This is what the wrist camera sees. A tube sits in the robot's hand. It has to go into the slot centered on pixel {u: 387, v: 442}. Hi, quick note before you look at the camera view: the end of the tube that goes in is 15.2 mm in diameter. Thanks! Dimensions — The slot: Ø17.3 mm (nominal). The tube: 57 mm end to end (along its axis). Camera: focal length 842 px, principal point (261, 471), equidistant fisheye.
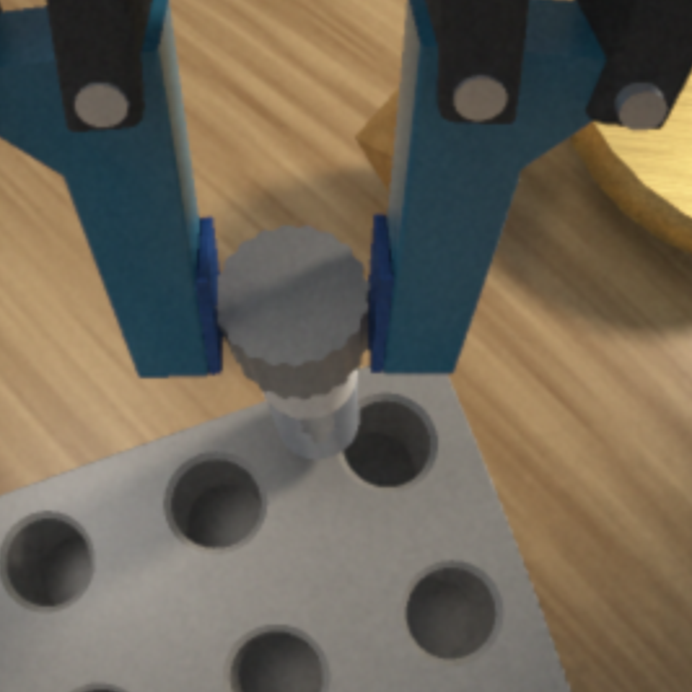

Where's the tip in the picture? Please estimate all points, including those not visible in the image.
(317, 421)
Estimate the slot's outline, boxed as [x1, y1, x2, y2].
[342, 399, 431, 486]
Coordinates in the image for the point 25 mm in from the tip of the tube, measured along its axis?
(308, 378)
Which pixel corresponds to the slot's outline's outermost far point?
(396, 400)
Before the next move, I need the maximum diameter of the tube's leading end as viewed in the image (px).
73
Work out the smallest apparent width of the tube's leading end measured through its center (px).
70
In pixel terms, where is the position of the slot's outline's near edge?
(377, 485)
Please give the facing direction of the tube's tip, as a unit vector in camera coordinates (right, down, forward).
[0.12, 0.21, 0.97]
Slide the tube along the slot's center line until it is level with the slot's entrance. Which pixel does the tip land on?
(317, 428)
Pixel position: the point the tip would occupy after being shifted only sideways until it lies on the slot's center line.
(389, 435)
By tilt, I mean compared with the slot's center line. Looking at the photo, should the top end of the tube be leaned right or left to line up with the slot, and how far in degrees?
Right, 4°
